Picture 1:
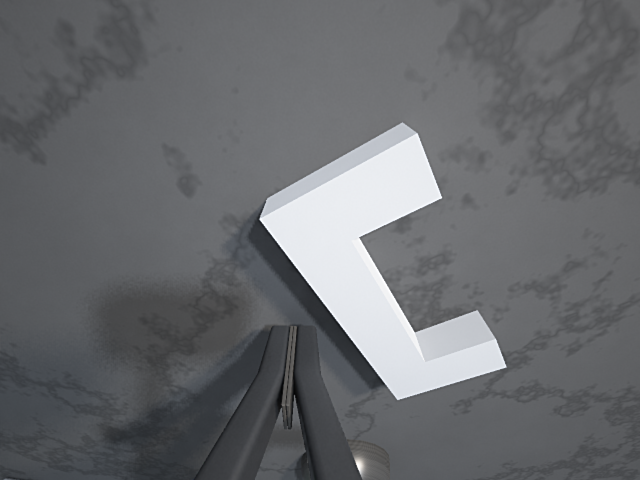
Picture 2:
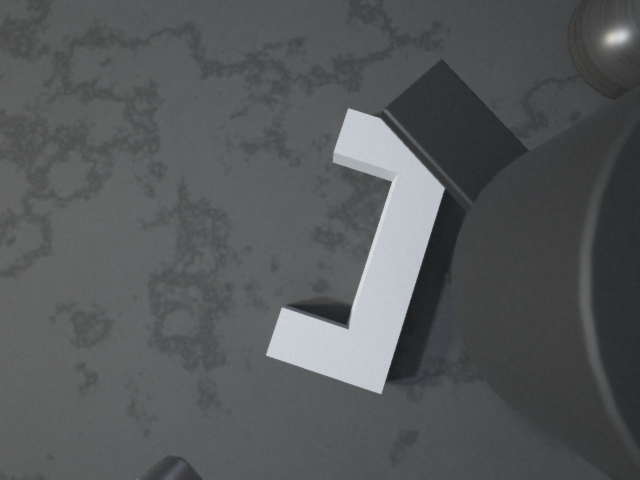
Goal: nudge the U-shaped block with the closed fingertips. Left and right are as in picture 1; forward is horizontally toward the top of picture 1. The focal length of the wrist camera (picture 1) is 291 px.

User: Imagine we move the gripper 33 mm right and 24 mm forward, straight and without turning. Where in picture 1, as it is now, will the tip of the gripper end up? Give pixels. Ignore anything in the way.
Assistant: [378, 295]

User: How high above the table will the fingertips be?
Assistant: 9 mm

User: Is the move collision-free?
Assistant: No.
